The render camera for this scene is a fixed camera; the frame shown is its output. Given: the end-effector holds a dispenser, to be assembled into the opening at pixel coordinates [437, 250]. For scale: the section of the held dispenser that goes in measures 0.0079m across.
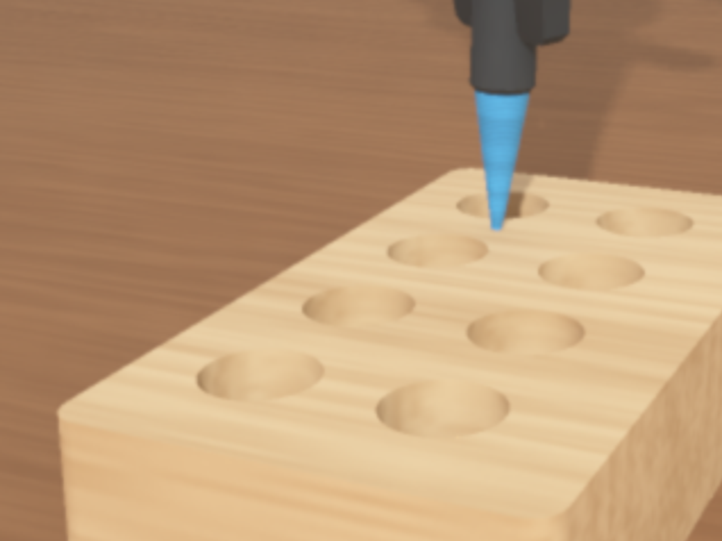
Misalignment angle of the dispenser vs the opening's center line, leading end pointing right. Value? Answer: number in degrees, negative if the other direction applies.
-3

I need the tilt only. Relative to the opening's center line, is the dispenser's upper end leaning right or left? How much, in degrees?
Right, 3°

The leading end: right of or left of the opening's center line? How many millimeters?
Right, 8.3 mm

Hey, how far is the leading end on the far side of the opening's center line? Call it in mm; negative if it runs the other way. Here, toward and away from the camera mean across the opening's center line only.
8.4
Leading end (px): (496, 228)
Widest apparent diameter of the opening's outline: 102 px
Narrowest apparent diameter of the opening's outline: 33 px
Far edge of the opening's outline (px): (438, 234)
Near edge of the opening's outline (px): (437, 267)
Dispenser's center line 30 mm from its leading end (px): (505, 21)
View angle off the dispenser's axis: 74°
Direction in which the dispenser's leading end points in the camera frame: [-0.04, 0.98, 0.18]
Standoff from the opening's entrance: 0.2 mm
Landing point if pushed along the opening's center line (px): (496, 229)
